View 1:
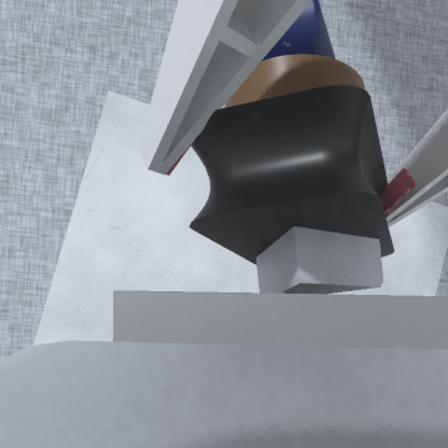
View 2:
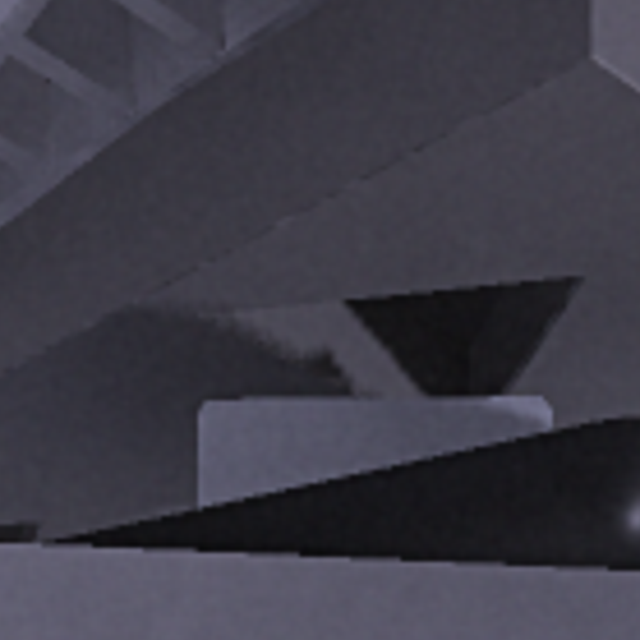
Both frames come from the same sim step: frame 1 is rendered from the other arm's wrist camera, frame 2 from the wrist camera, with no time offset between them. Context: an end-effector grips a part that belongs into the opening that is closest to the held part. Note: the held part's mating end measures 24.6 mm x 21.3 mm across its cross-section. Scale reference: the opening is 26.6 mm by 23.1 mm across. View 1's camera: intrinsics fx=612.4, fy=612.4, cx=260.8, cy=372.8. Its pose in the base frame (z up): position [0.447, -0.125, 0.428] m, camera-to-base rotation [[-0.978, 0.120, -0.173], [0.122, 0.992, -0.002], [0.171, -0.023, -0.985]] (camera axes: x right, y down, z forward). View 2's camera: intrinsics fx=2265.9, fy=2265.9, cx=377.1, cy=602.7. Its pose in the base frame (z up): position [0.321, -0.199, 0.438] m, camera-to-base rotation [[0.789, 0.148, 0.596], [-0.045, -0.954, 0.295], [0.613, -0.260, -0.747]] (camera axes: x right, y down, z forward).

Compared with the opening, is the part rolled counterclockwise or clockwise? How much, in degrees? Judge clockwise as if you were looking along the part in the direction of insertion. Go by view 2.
clockwise, 18°

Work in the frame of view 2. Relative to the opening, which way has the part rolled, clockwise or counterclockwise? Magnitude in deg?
clockwise, 18°

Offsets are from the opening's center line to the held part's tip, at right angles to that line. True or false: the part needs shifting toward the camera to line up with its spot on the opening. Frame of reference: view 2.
True

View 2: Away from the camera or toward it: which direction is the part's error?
Away from the camera.

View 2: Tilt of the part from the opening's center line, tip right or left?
left

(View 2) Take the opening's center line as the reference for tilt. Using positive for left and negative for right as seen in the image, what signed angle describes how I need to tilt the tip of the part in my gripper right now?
-4°

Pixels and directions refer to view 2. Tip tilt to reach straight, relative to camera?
5° away from the camera.

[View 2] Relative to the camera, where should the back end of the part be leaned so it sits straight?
Toward the camera
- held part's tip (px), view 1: (314, 291)
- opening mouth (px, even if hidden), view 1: (317, 317)
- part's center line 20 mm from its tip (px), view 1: (303, 183)
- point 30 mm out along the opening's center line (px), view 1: (319, 148)
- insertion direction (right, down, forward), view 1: [-0.01, 1.00, 0.00]
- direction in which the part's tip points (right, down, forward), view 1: [0.10, 1.00, 0.00]
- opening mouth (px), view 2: (417, 352)
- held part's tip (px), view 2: (370, 435)
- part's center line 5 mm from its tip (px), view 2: (372, 500)
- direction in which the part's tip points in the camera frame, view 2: [-0.03, -0.95, 0.31]
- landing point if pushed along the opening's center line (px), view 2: (374, 371)
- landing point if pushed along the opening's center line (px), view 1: (314, 319)

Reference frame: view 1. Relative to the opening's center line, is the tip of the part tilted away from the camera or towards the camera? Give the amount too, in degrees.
away, 1°
